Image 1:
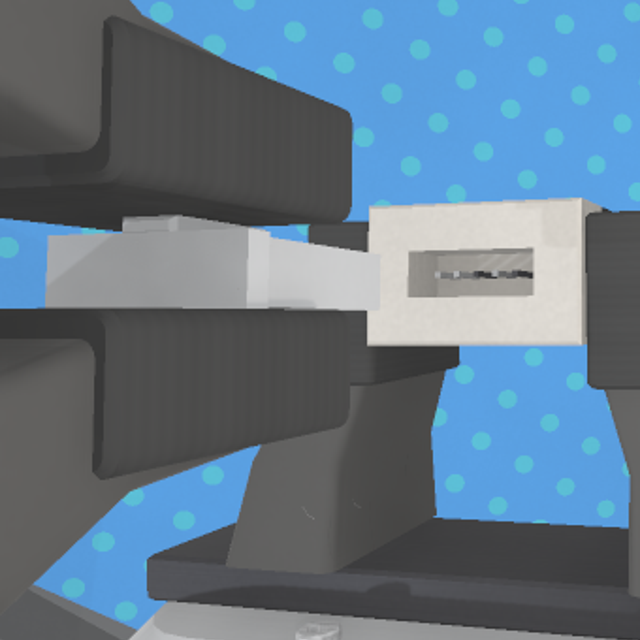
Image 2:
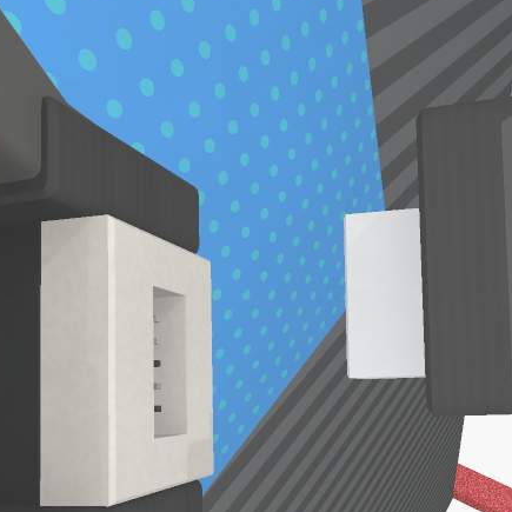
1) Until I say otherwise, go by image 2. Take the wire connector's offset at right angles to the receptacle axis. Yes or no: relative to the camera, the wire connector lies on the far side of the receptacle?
No

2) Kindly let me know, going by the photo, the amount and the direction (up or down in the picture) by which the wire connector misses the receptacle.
Up, 5 mm
